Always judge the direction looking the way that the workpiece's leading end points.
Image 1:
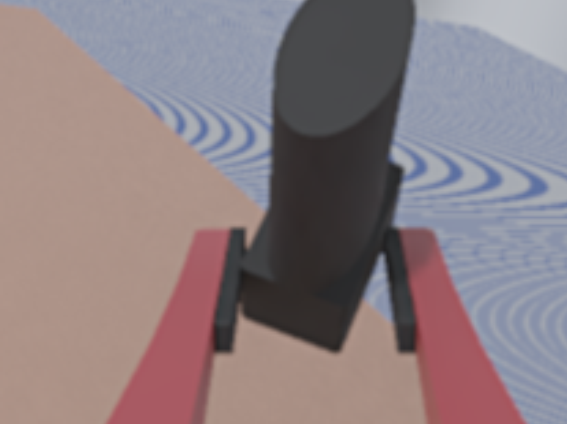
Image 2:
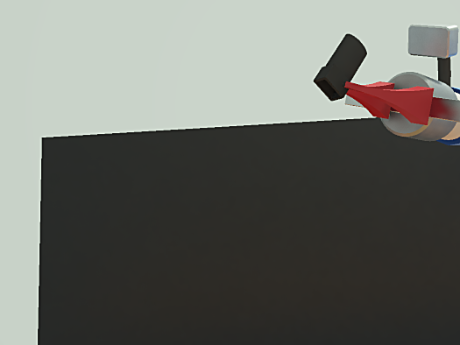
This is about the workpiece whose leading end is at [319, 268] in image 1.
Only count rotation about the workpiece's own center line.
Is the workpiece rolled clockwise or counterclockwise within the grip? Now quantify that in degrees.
Clockwise, 22 deg
